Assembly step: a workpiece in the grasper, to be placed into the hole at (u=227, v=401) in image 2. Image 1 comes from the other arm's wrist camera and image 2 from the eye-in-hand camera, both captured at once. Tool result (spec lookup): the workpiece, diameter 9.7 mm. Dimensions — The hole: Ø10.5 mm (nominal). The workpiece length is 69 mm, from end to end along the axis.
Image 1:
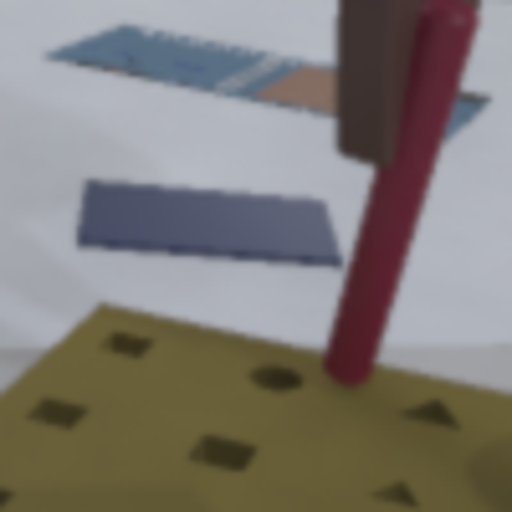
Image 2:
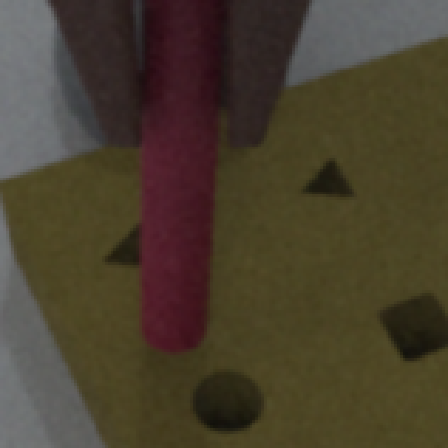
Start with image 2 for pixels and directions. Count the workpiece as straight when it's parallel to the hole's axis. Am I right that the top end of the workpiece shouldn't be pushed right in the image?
Yes
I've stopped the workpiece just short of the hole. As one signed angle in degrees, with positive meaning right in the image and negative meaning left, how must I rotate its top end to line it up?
-3°
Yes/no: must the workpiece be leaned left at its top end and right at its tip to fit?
yes
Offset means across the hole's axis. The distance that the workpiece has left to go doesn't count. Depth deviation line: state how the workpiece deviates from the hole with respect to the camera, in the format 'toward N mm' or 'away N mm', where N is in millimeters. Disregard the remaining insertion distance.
away 10.2 mm
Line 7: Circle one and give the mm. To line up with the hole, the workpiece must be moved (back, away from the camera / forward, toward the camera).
Forward, toward the camera, 10.2 mm
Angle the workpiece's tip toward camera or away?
away
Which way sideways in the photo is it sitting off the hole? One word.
left
